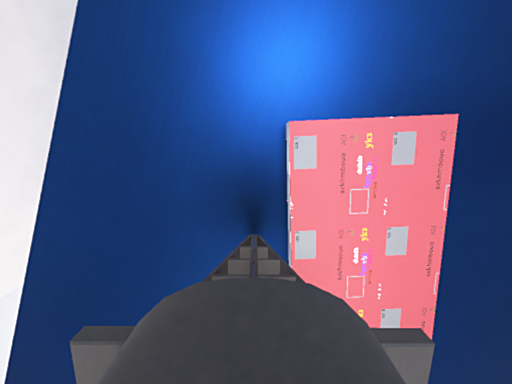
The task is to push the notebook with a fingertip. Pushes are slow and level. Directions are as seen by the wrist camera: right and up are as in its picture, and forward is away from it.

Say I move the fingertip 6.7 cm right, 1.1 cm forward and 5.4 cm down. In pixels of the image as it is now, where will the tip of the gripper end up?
[352, 315]

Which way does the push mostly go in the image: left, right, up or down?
right

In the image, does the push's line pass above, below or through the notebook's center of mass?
Below it

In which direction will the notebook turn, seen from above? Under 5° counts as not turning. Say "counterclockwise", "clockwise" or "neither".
counterclockwise
